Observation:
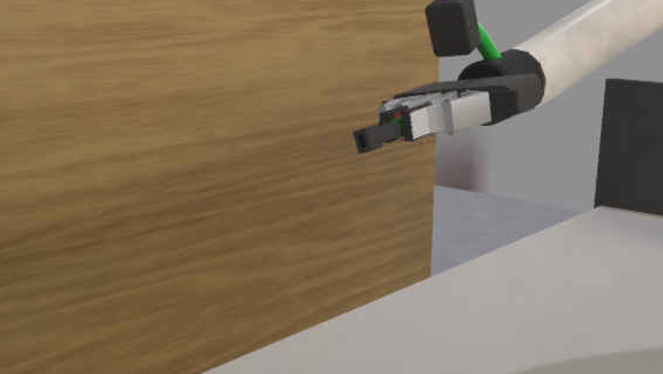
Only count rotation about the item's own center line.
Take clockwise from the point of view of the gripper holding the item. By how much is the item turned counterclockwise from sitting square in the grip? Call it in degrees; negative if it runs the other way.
-9.8
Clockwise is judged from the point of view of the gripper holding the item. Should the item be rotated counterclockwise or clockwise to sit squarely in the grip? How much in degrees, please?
counterclockwise, 9.8°
